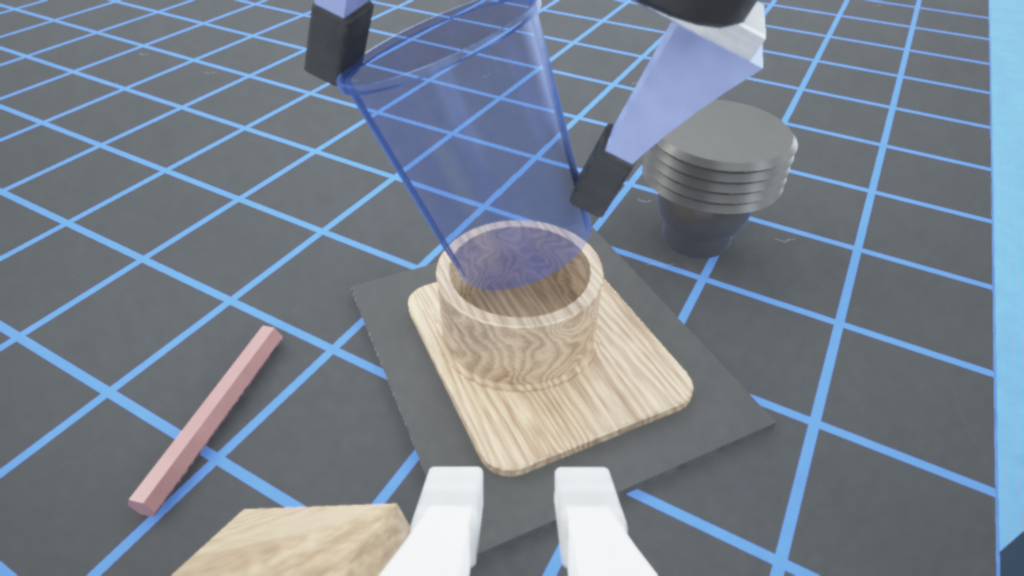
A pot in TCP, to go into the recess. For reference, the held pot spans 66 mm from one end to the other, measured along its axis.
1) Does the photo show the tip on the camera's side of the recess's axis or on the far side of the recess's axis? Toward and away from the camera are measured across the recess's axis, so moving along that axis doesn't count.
Camera's side

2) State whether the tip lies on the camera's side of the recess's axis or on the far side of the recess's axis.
Camera's side

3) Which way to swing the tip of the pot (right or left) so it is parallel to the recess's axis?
Left

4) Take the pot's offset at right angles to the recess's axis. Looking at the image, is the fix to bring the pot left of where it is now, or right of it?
The fix is to bring it left.

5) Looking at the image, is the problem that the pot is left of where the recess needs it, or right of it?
It's right of it.

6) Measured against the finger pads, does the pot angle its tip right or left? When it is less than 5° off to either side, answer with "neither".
Right

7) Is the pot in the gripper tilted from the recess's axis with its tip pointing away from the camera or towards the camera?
Towards
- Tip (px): (523, 244)
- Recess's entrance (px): (519, 268)
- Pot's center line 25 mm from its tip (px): (494, 176)
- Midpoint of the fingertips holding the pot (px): (463, 132)
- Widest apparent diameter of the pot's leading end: 141 px
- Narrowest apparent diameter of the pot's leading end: 70 px
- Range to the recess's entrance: 21.0 cm
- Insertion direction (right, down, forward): [0.00, 0.74, 0.67]
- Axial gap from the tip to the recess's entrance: 15.1 mm
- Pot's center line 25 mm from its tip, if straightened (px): (524, 175)
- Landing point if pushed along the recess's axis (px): (522, 281)
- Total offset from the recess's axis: 6.8 mm
